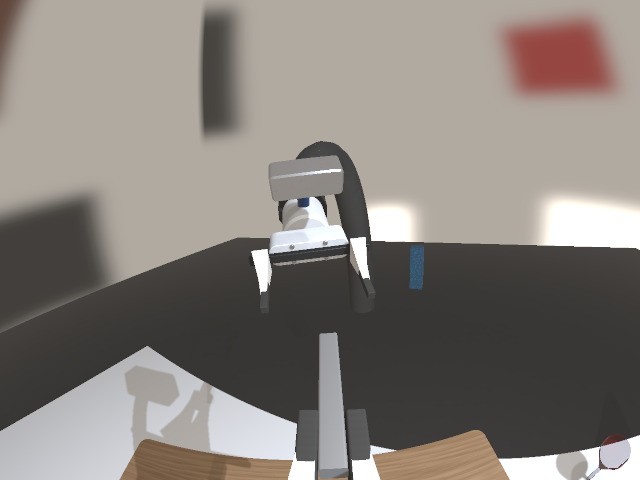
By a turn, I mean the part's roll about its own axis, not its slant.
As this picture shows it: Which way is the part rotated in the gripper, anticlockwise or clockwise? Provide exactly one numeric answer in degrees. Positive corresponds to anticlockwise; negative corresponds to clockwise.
+5
